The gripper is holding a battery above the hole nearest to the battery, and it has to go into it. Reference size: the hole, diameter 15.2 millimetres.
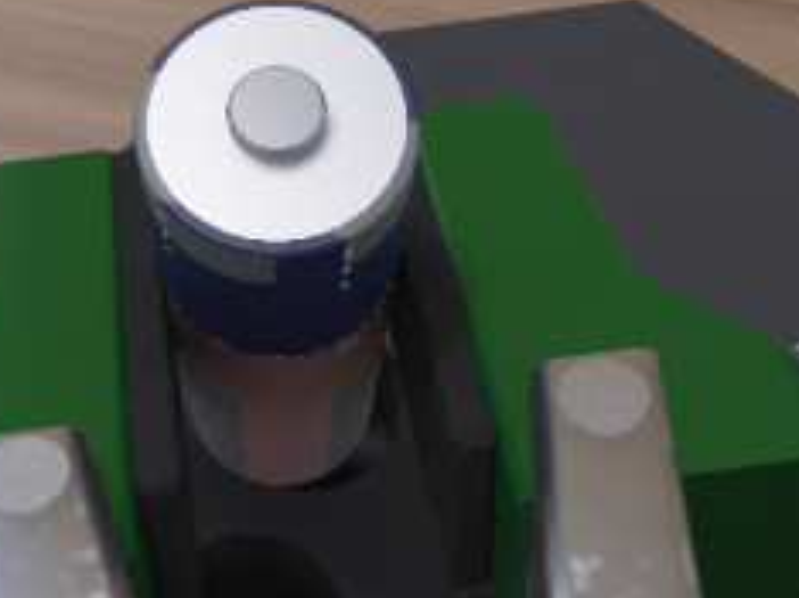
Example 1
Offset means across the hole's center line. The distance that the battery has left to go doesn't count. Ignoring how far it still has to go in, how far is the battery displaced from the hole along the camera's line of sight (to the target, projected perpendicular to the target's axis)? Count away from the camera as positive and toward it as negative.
-0.6 mm

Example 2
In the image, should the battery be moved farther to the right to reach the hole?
Yes
